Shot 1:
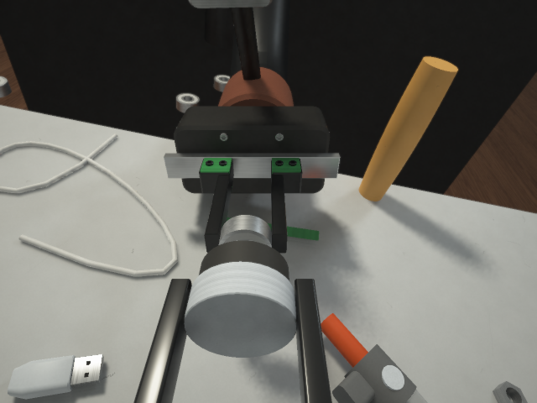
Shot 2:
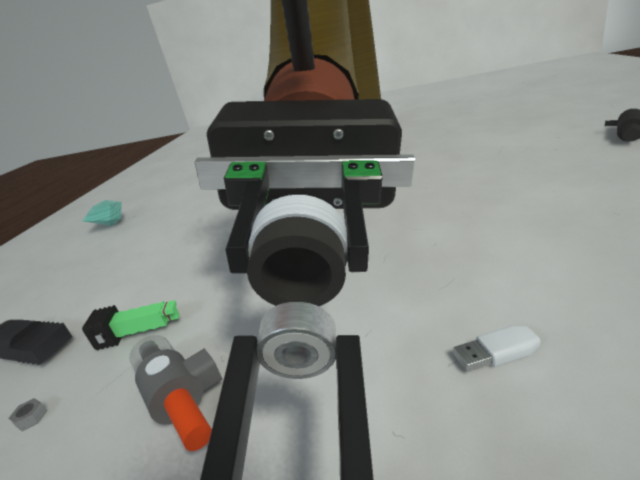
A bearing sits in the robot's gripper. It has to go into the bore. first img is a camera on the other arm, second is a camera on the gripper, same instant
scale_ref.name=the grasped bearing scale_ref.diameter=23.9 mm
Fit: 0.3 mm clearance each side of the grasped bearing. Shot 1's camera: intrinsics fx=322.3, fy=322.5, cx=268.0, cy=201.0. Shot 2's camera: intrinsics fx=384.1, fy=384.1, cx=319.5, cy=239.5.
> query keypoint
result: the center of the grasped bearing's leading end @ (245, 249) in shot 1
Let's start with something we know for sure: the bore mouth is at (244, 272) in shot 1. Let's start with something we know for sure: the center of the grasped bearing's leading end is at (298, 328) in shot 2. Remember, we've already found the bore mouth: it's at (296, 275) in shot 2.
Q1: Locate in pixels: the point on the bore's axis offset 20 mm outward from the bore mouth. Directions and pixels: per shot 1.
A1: (247, 237)

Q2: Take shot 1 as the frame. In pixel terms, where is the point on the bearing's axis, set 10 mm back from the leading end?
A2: (246, 234)

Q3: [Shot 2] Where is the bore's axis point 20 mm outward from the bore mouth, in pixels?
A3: (292, 319)

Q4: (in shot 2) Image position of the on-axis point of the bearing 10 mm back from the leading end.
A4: (296, 354)

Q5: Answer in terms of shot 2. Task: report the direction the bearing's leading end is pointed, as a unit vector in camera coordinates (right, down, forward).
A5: [0.01, -0.59, 0.81]

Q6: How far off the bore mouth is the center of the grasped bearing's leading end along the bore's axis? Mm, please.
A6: 18.4 mm

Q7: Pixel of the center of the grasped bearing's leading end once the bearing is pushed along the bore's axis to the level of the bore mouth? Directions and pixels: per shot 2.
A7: (300, 288)

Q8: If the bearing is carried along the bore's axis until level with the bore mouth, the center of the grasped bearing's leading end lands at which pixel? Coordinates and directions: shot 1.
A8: (242, 282)

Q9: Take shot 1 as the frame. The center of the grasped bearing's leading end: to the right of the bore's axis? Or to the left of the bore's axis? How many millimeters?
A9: 0.6 mm left

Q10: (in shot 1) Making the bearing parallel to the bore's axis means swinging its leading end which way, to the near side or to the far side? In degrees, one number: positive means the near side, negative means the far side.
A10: 0.0

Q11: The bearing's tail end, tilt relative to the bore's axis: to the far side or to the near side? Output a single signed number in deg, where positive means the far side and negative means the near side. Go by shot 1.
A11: 0.0

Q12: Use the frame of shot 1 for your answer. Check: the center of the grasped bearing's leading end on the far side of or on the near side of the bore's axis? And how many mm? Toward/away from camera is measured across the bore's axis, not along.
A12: 6.2 mm to the far side

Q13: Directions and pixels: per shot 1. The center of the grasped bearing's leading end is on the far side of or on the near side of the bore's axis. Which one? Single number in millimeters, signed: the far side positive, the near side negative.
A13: 6.2

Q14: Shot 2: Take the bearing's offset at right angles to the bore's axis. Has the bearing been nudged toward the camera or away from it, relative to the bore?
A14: Away from it

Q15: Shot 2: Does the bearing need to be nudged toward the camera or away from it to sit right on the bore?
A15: Toward it
